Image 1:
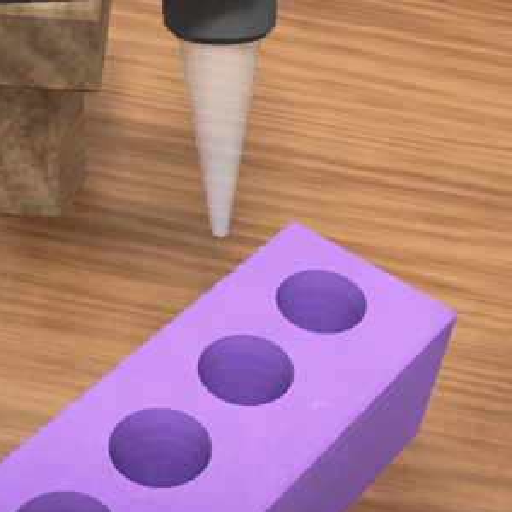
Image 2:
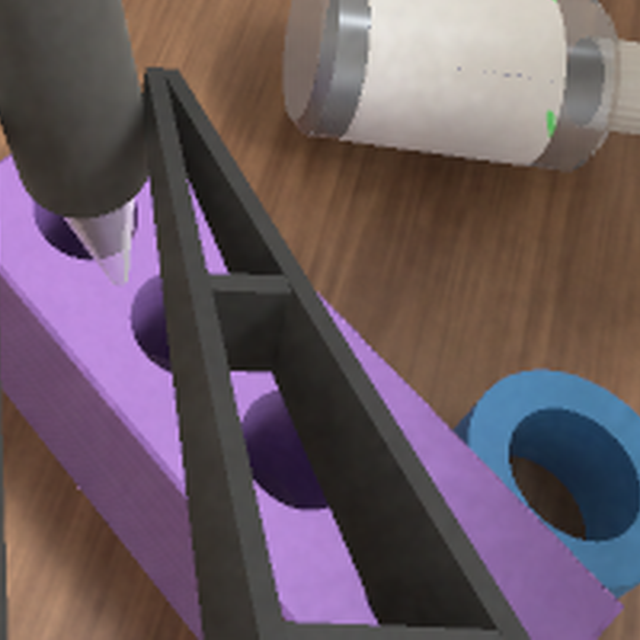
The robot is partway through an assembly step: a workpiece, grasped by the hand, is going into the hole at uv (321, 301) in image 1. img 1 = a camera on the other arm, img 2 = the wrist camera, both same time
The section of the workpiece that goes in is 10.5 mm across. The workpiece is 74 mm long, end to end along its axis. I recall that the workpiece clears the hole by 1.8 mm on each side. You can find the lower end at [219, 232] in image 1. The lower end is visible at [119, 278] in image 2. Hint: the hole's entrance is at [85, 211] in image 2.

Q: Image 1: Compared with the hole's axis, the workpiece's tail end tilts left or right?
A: left
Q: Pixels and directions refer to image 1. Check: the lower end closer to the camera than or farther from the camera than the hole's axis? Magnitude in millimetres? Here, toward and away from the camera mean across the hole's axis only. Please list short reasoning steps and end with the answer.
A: Image 1: lower end at [219, 232], hole at [321, 301]
Image 2: lower end at [119, 278], hole at [85, 211]
Let g be the gap along the axis, d the offset away from image 1's camera, and s the offset to the right in image 1
s ≈ -15.9 mm
In image 1 it looks 6.6 mm out along the axis: 0.74 g + 0.68 d + 0.04 s = 6.6
In image 2 it looks 5.6 mm across the axis (right is positive): -1.0 d + 0.07 s = 5.6
Solving: g = 15.9 mm, d = -6.7 mm
So: closer, 6.7 mm
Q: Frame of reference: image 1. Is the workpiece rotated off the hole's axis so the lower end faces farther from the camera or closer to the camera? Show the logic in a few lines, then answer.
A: If it were straight, the workpiece would be seen about 50° from end-on
It's seen about 65° from end-on
Its tail end leans 65 - 50 = 15° farther from the camera, so its lower end points closer to the camera
So: closer
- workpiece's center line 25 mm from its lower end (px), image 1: [219, 41]
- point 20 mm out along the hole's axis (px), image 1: [341, 194]
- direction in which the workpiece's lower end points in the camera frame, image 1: [-0.01, 0.78, 0.63]
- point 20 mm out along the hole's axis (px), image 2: [107, 130]
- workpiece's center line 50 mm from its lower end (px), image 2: [47, 25]
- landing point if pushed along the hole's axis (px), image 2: [99, 336]
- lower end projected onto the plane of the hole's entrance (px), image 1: [213, 317]
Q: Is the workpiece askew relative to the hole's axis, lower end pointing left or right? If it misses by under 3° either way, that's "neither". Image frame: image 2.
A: right
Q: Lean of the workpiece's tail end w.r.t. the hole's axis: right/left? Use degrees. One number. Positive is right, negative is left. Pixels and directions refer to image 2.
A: -15
